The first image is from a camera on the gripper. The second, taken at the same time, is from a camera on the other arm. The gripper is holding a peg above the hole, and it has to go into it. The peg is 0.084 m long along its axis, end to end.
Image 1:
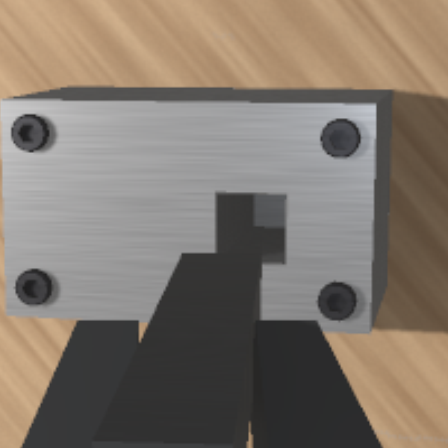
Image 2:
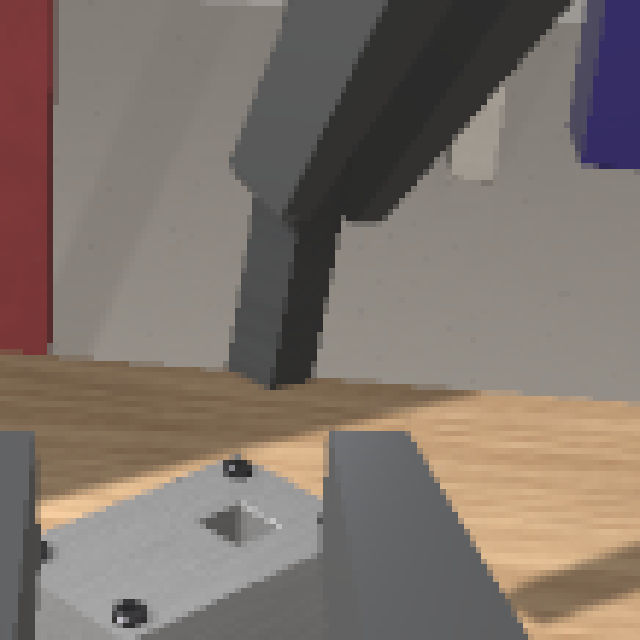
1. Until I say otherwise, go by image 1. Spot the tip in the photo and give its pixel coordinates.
[221, 292]
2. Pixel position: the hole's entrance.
[251, 228]
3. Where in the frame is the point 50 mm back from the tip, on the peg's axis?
[195, 390]
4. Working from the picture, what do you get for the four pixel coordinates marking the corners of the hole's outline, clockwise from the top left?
[217, 193], [285, 195], [285, 264], [216, 261]
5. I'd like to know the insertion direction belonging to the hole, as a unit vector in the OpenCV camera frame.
[0.23, -0.19, 0.95]
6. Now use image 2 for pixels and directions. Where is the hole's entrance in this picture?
[239, 524]
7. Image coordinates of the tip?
[269, 375]
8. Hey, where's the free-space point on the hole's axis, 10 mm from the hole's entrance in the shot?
[242, 478]
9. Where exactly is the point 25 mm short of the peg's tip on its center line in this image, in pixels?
[291, 245]
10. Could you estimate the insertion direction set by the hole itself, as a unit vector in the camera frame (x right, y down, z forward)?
[-0.03, 0.90, 0.43]
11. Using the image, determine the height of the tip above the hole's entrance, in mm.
33 mm
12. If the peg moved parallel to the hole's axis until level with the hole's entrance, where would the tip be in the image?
[258, 529]
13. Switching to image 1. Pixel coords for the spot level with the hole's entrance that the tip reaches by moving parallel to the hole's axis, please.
[259, 251]
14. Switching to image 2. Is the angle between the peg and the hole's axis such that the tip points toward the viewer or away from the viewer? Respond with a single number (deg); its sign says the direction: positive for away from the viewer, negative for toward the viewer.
-6
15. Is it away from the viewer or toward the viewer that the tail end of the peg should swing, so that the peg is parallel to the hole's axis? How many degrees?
toward, 6°
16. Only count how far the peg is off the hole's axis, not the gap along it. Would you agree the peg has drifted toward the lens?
Yes
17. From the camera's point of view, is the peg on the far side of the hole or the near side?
The near side
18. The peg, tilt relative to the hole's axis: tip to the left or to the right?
left
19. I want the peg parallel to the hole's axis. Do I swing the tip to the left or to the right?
right
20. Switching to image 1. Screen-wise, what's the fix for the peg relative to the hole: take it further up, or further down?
Take it further up on the screen.
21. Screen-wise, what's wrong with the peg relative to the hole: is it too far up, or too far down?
It's too far down on the screen.
